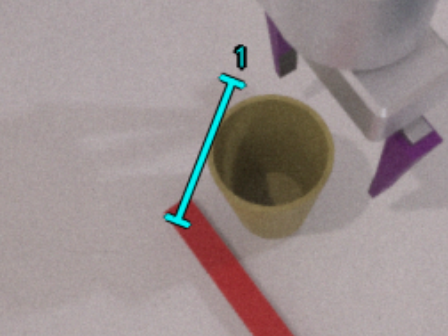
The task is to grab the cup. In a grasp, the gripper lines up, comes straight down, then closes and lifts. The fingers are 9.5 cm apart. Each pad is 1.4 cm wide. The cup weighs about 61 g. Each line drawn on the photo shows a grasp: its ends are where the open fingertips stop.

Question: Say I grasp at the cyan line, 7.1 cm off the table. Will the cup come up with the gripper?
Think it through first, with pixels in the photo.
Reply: Open fingertips: [177, 220] and [232, 81]
Way in: clear.
The fingers overlap it by 2.2 cm from their tips.
They only catch its edge, so the first finger pushes it aside.
Answer: No.
